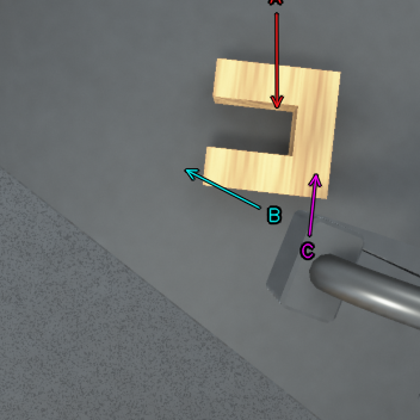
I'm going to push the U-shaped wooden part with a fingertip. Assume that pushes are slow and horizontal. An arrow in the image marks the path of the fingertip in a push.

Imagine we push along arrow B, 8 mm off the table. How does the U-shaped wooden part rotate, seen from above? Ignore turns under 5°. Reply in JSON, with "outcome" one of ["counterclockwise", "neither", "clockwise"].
{"outcome": "clockwise"}
